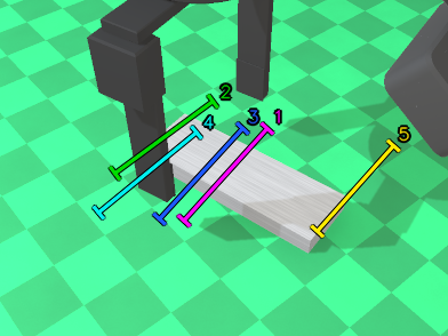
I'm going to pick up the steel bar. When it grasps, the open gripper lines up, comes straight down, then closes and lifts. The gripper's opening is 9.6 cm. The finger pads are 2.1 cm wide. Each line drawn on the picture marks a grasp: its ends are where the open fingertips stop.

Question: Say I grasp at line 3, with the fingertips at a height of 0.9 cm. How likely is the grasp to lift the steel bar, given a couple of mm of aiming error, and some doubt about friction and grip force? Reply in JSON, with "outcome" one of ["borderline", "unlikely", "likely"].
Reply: {"outcome": "likely"}
